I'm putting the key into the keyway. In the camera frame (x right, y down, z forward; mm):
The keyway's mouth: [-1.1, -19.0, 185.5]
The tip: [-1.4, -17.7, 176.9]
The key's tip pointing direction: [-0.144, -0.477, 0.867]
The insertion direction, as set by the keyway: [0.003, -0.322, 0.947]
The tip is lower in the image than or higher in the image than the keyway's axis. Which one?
higher
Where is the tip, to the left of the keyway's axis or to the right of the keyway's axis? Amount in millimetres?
left, 0.2 mm
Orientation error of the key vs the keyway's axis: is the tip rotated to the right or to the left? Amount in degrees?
left, 8 degrees
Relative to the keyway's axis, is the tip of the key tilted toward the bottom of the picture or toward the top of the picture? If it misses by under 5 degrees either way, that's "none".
up
